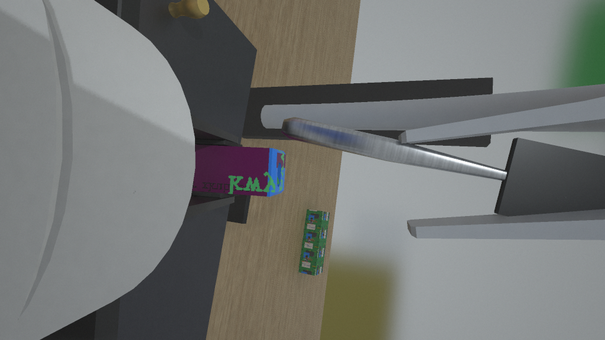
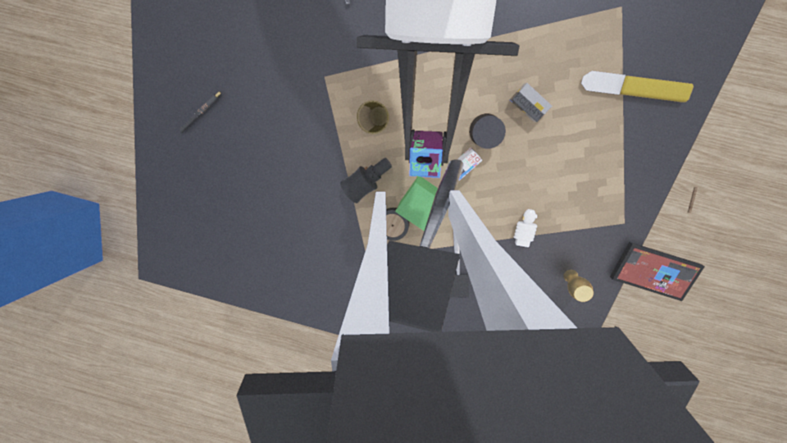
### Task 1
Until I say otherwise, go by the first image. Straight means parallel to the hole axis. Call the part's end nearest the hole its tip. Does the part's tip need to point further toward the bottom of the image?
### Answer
Yes

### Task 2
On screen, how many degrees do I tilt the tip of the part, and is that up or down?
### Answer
10.3°, down

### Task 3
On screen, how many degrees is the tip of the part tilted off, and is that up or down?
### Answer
10.3°, up

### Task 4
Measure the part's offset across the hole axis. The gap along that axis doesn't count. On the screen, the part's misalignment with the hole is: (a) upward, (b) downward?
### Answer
(a) upward

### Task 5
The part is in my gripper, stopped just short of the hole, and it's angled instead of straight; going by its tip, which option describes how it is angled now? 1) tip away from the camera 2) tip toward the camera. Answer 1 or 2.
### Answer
2

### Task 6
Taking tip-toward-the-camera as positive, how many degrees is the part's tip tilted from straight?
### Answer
3.3 degrees
